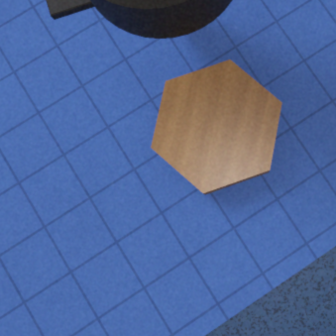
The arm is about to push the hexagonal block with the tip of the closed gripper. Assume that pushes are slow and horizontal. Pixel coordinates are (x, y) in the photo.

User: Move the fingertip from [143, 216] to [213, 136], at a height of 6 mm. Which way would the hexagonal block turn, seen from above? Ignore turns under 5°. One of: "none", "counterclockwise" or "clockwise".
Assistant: none
